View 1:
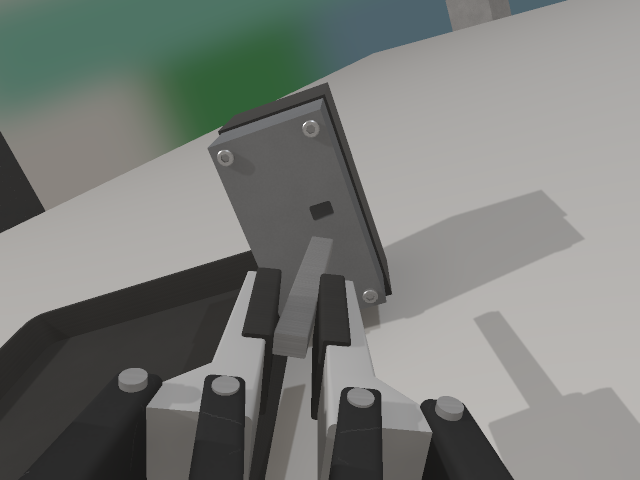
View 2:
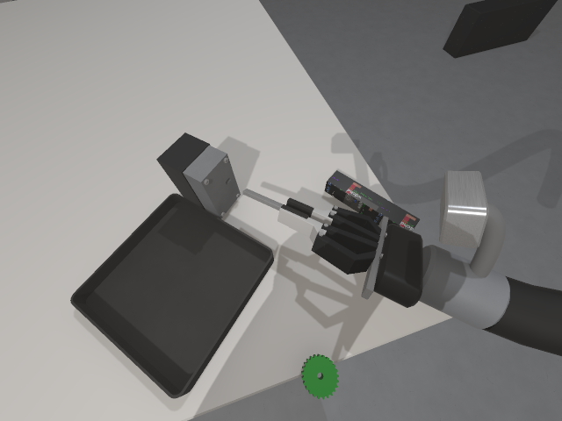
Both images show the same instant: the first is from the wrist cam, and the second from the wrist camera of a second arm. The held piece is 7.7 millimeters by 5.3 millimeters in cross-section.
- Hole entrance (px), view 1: (321, 210)
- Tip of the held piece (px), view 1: (321, 244)
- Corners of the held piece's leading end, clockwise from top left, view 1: (311, 236), (333, 239), (331, 253), (310, 250)
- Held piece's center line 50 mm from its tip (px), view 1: (304, 298)
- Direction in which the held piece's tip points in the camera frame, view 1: [0.10, -0.28, 0.96]
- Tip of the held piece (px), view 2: (244, 191)
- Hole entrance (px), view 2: (228, 181)
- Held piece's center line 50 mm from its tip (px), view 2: (279, 206)
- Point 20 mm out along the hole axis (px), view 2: (241, 187)
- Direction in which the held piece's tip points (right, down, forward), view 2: [-0.83, -0.38, 0.40]
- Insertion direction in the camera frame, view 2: [-0.85, -0.43, 0.29]
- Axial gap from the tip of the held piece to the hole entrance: 25.1 mm
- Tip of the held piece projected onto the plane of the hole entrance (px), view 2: (228, 183)
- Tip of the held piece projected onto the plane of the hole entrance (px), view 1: (324, 219)
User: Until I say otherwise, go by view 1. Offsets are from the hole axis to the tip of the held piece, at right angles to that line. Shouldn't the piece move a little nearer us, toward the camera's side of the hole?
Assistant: Yes
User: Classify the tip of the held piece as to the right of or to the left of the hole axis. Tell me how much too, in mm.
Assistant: Right, 1.4 mm
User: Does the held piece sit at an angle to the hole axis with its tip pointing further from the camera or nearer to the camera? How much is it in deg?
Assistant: Further, 6 deg
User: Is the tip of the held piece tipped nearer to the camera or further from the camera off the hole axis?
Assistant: Further
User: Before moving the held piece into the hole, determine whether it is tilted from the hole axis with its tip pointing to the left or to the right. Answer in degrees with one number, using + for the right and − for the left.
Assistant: 4
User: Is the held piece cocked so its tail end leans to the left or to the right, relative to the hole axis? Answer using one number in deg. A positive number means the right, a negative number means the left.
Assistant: -4
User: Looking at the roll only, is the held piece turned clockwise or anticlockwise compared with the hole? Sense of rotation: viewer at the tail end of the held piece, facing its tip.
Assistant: Clockwise
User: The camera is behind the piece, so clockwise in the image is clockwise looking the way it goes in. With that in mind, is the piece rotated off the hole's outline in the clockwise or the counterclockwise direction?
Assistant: It's rotated off in the clockwise direction.
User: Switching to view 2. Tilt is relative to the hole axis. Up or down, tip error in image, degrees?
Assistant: Down 3°
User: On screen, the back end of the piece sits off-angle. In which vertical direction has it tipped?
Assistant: Up
